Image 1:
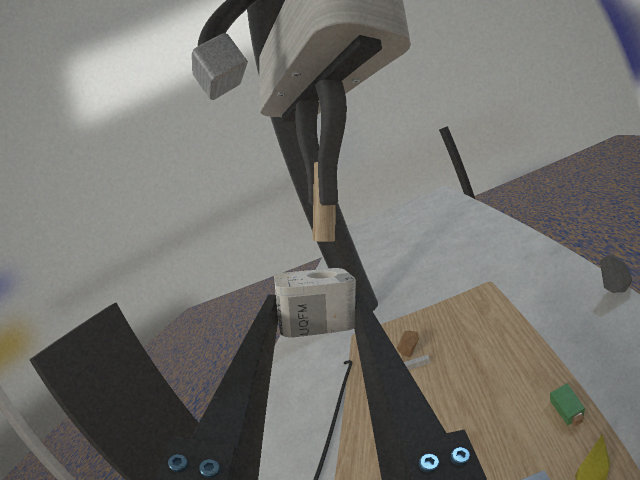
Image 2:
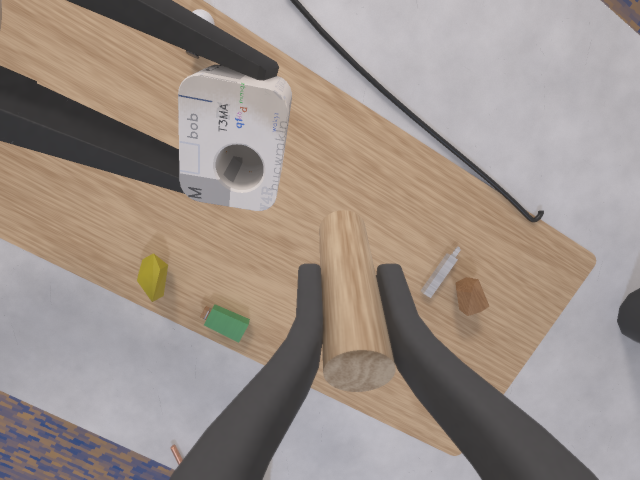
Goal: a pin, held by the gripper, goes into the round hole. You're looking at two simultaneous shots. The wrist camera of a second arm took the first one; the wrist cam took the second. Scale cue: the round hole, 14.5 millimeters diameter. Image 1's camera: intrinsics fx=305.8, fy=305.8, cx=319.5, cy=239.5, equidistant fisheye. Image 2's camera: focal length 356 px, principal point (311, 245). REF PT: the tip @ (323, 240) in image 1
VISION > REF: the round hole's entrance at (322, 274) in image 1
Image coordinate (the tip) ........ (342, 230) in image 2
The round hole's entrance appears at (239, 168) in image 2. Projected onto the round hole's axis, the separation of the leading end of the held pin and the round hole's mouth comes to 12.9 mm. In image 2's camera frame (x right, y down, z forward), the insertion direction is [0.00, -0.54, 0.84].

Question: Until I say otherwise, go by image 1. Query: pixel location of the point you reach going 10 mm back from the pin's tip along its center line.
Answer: (324, 223)
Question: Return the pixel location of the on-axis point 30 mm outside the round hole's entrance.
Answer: (319, 215)
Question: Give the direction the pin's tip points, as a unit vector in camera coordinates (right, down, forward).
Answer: [-0.02, 0.99, 0.10]
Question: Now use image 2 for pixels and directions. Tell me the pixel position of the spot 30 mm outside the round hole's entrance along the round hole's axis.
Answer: (217, 215)
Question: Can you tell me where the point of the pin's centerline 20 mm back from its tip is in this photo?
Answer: (347, 276)
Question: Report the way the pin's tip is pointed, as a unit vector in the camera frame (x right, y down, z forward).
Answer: [0.00, -0.60, 0.80]
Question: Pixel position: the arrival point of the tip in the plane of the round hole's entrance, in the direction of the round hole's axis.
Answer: (339, 209)
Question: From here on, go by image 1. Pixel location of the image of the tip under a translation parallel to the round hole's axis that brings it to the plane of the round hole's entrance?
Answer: (324, 261)
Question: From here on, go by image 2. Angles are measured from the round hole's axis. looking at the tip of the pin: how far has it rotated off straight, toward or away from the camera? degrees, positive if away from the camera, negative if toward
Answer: -4.5°
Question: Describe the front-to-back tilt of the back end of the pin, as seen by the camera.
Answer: Leaning away from the camera
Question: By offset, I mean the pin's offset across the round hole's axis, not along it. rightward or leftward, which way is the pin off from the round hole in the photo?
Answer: rightward
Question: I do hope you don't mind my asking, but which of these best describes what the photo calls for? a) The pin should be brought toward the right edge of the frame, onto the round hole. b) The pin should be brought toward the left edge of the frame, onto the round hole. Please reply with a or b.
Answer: b
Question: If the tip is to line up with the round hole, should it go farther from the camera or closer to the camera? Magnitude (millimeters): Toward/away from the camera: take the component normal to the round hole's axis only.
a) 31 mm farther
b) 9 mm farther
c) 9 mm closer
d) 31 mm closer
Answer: c
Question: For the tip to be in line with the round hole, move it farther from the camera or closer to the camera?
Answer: Closer
